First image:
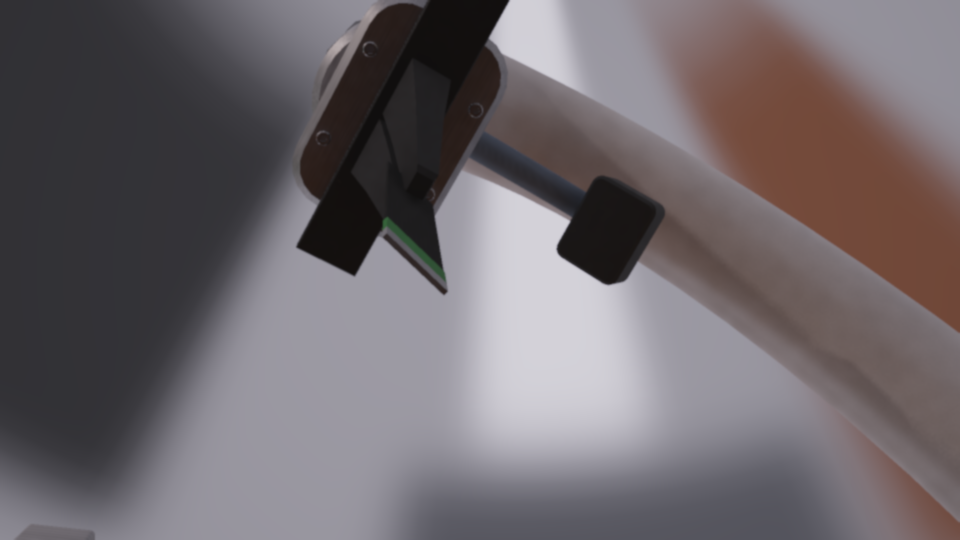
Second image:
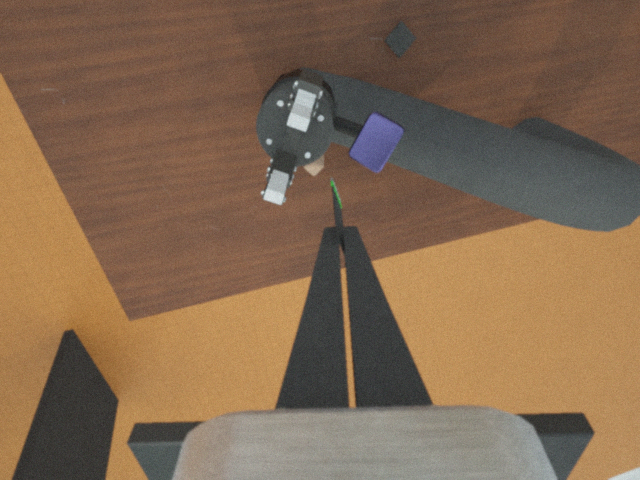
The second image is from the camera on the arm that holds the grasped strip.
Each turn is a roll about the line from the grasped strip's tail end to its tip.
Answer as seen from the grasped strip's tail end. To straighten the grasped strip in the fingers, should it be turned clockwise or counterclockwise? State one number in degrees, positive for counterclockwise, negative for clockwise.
-17

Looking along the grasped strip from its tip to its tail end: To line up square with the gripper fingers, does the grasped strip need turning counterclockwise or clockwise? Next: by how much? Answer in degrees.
17° counterclockwise

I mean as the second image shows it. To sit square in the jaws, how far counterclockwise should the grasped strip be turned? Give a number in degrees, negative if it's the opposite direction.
-17

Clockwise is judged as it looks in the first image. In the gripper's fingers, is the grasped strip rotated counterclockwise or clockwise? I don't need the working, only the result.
clockwise
